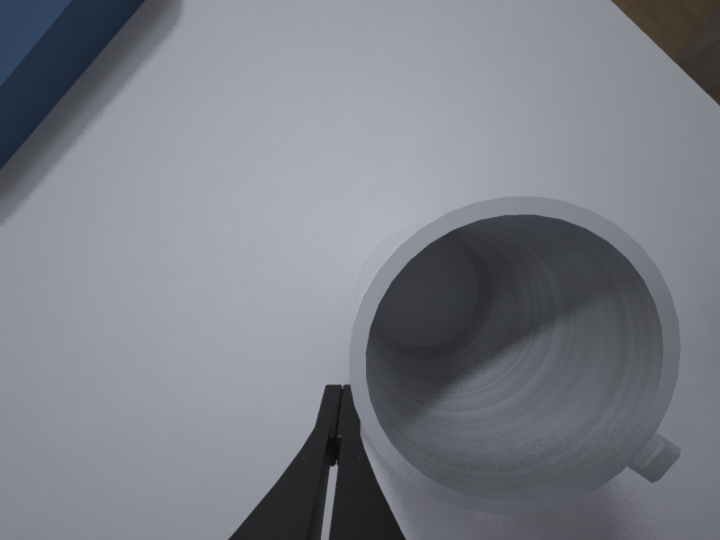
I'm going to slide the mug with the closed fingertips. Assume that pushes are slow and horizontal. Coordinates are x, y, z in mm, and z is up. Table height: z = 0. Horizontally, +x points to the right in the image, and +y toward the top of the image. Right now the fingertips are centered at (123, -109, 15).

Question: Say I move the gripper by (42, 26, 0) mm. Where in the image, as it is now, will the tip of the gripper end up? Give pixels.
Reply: (427, 346)

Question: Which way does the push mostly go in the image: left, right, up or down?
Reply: right

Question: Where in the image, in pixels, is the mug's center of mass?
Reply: (454, 316)

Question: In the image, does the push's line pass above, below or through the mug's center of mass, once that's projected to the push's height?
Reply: Below it

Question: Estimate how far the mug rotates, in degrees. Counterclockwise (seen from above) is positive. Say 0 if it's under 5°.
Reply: 31

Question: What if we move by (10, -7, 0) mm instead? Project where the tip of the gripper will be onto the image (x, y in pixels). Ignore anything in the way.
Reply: (363, 409)
